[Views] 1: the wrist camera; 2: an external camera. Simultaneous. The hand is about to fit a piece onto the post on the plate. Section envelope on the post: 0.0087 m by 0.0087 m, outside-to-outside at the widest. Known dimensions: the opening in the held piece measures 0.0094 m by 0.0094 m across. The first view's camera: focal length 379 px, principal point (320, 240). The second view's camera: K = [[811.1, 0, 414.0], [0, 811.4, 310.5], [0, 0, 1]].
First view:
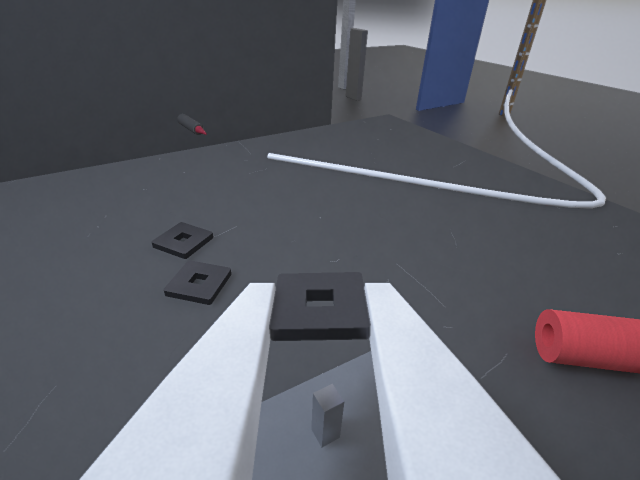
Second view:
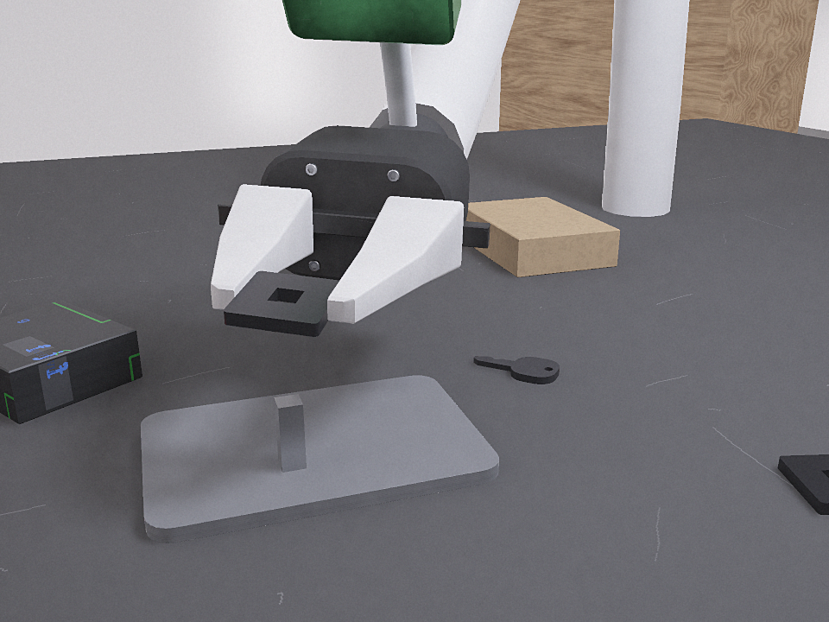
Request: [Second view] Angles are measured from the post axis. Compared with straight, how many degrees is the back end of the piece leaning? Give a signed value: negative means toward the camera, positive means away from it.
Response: -7.8°

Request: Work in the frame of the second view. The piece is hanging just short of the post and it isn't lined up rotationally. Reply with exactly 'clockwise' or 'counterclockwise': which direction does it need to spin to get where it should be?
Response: counterclockwise

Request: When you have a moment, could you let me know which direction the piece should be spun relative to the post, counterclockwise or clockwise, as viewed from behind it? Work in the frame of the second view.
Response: Counterclockwise

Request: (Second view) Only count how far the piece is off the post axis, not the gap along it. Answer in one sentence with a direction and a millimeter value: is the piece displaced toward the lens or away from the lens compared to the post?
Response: It is displaced 9.4 mm toward the lens.

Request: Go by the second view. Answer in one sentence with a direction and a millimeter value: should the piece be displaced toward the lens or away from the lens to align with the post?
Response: It should be displaced 9.4 mm away from the lens.

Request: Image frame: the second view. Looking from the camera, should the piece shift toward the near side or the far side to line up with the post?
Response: Far side

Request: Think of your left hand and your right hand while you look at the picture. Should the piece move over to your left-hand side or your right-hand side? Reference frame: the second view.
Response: It should move over to the left-hand side.
